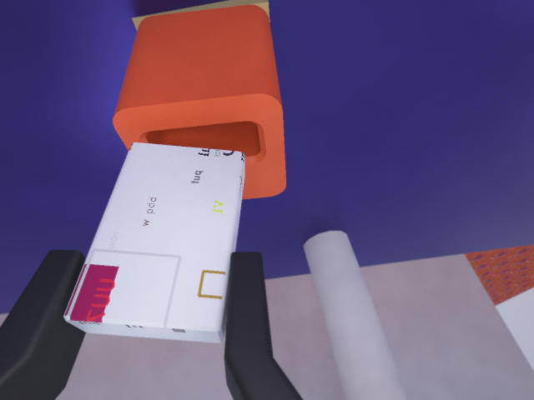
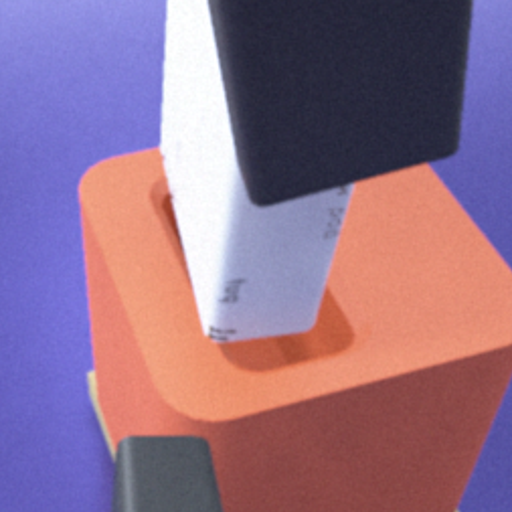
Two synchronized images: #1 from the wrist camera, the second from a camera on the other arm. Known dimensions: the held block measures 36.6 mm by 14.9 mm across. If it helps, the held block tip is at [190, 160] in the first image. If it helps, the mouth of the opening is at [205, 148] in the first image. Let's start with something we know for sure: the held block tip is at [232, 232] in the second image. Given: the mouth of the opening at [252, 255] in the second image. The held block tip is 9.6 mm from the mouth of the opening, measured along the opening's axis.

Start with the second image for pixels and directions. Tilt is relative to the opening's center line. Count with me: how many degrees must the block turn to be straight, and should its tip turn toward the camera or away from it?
7 degrees, toward the camera.

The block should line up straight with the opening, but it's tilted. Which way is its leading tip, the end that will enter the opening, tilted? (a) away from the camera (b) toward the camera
a

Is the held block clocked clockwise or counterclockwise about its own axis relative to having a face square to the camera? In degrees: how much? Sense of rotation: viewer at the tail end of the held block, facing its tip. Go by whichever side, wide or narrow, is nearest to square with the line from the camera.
counterclockwise, 19°

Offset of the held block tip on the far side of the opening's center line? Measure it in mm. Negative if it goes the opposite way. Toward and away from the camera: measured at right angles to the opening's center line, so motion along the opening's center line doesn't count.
-5

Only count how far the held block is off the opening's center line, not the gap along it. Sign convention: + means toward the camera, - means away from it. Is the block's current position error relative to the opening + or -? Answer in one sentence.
The error is +.

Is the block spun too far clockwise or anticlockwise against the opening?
clockwise

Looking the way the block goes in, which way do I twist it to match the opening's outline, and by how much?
Counterclockwise, 8°

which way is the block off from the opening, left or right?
left

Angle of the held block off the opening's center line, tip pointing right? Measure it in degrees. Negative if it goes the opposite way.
-3
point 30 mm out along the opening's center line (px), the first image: [202, 218]
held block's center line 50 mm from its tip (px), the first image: [153, 310]
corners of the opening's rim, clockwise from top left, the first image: [141, 136], [257, 123], [261, 159], [159, 169]
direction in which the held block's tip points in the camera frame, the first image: [0.06, -0.83, 0.56]
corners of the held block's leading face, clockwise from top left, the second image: [164, 147], [250, 138], [309, 328], [211, 341]
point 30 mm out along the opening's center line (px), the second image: [266, 94]
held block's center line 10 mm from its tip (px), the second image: [239, 185]
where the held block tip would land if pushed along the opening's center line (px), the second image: [229, 278]
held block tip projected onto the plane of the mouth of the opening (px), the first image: [192, 139]

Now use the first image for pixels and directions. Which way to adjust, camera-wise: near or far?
Far.

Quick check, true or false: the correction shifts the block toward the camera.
False

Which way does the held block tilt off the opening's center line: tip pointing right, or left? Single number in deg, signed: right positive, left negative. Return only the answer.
7

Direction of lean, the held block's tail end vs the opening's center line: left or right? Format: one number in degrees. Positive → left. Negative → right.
7
